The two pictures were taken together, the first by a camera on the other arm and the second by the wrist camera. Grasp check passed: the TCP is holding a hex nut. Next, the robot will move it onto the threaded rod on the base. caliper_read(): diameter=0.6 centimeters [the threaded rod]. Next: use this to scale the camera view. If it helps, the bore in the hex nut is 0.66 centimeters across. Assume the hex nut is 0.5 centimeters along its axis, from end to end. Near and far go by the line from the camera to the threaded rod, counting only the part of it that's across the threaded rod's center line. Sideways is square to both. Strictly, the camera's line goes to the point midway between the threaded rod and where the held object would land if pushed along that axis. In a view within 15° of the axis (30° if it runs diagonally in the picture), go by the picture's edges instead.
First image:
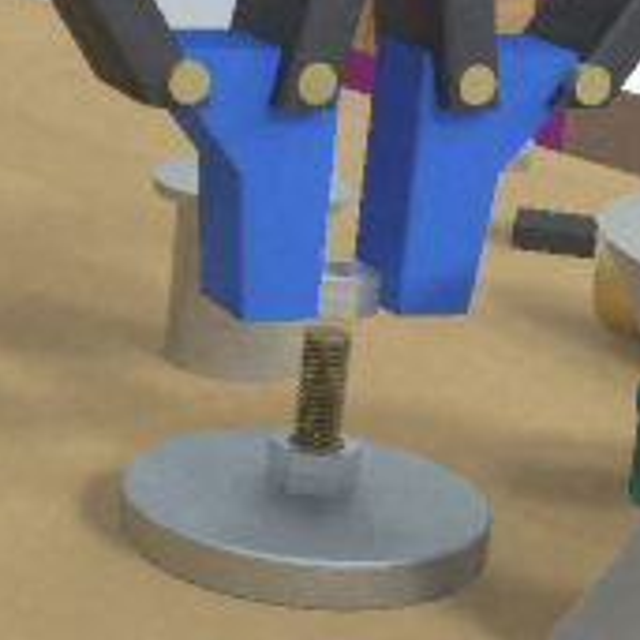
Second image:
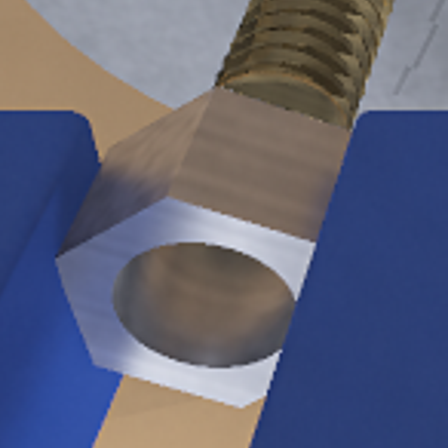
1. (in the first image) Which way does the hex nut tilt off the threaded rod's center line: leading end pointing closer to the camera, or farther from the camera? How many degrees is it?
0°
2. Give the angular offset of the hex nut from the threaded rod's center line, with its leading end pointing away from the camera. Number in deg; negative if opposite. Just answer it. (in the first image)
0
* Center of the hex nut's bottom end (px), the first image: (329, 310)
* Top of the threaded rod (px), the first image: (327, 332)
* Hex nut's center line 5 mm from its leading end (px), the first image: (334, 269)
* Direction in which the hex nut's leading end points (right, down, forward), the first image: [-0.09, 0.97, 0.23]
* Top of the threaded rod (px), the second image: (274, 130)
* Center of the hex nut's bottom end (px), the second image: (252, 186)
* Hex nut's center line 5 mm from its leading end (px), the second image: (206, 304)
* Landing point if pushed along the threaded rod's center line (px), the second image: (273, 131)
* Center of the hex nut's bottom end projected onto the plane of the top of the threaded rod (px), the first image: (327, 332)
